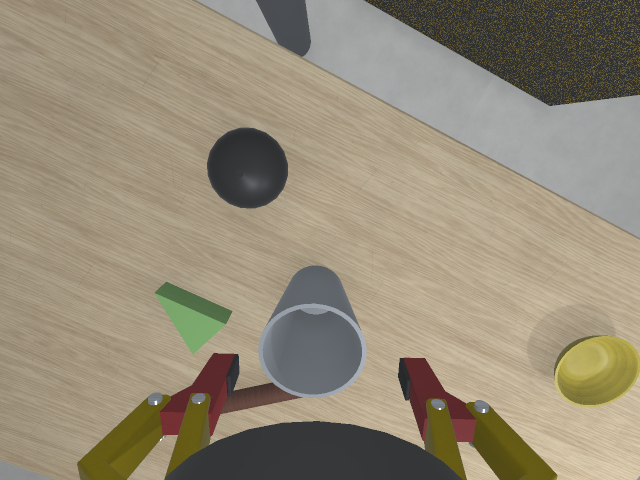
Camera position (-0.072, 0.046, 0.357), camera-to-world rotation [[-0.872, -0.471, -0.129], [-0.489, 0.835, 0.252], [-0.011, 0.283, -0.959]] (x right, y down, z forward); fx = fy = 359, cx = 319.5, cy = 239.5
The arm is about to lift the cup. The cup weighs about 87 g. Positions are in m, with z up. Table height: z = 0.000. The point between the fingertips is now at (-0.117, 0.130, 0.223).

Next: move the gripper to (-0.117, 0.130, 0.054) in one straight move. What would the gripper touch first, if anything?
Nothing

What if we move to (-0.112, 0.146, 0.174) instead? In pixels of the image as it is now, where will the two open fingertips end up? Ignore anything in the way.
(239, 327) and (359, 330)

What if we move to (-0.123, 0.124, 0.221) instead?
(258, 355) and (416, 358)

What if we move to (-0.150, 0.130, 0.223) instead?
(306, 395) and (461, 398)

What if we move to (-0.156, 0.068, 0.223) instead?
(393, 288) and (564, 292)
